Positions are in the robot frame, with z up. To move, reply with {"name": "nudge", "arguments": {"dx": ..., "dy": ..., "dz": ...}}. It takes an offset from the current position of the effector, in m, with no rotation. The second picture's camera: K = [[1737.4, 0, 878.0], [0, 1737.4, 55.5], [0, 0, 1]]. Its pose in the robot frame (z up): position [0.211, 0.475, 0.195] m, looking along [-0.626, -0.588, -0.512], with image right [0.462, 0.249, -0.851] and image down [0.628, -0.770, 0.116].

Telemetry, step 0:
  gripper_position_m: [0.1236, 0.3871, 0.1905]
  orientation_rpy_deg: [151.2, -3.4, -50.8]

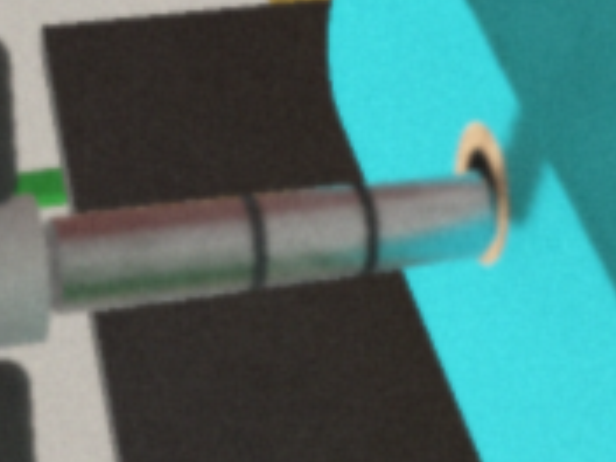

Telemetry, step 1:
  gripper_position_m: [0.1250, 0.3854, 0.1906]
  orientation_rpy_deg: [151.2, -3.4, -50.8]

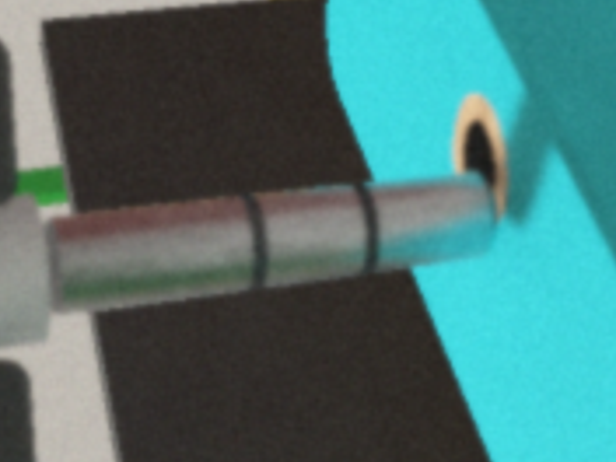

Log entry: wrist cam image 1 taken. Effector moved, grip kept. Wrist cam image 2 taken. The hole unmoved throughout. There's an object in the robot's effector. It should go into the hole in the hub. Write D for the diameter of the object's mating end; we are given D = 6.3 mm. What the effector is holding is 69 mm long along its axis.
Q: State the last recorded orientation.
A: [151.2, -3.4, -50.8]
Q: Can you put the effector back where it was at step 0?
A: {"name": "nudge", "arguments": {"dx": -0.0014, "dy": 0.0017, "dz": -0.0001}}
